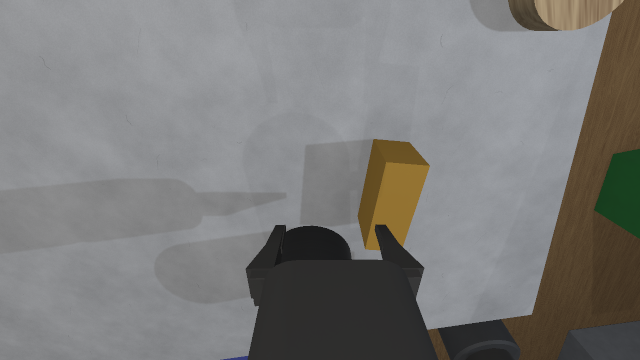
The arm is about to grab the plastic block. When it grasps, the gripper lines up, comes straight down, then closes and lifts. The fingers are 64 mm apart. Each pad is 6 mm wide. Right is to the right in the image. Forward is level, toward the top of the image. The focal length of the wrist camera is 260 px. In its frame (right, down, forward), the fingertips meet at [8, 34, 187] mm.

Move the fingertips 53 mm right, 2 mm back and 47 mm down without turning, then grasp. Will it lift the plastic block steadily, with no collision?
Yes.

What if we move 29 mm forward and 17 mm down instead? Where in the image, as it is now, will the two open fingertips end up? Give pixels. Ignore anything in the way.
[285, 180] and [374, 180]

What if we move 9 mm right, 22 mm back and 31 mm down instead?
[302, 223] and [376, 223]

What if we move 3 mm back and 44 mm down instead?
[291, 198] and [364, 198]

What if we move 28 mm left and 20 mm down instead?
[252, 211] and [334, 210]

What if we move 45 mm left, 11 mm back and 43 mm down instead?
[240, 206] and [313, 206]

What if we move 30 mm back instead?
[288, 258] and [370, 257]

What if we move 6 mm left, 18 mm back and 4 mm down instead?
[279, 242] and [363, 241]

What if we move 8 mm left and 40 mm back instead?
[278, 267] and [359, 266]
